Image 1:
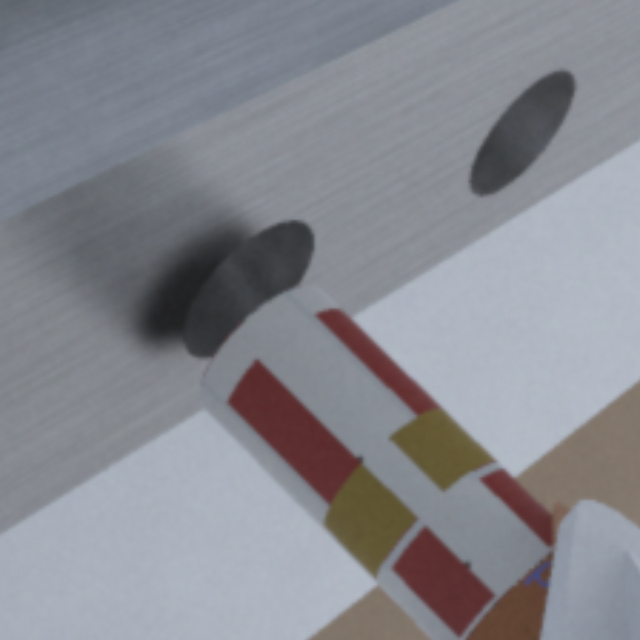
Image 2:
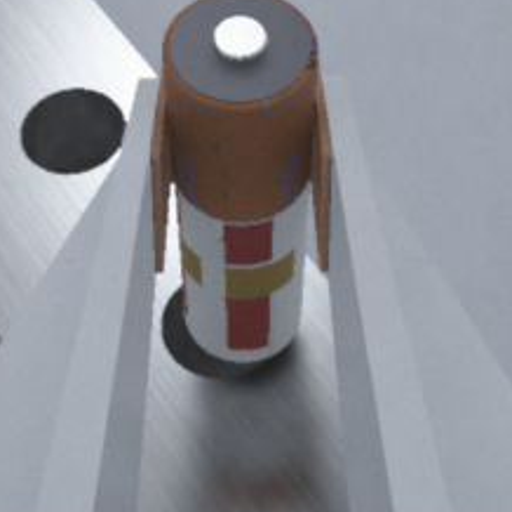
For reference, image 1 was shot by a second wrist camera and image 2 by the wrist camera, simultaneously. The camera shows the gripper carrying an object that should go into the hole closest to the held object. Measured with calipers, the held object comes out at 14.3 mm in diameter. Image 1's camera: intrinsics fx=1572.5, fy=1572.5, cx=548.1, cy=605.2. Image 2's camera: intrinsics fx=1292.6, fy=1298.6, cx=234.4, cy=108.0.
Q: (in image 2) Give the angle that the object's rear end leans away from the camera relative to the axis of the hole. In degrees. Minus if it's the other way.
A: 0
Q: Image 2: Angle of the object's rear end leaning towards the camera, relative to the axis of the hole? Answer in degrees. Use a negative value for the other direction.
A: 0
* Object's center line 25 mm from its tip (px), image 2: [241, 196]
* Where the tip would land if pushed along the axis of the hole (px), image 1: [230, 318]
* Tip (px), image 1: [260, 346]
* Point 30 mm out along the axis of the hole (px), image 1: [501, 527]
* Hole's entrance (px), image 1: [250, 290]
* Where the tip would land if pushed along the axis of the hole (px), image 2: [244, 324]
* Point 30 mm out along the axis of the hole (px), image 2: [207, 190]
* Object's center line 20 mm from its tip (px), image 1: [423, 508]
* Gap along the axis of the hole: 3.8 mm
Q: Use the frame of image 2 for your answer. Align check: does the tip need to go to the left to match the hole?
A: Yes
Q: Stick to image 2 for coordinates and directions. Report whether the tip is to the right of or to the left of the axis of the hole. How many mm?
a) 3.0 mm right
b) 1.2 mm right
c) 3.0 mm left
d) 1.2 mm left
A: a
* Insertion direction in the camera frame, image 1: [-0.72, -0.68, 0.16]
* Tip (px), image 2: [243, 309]
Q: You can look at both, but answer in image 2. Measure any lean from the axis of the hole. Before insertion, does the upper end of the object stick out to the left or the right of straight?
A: right
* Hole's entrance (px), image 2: [220, 323]
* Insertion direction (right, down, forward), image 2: [0.04, 0.60, 0.80]
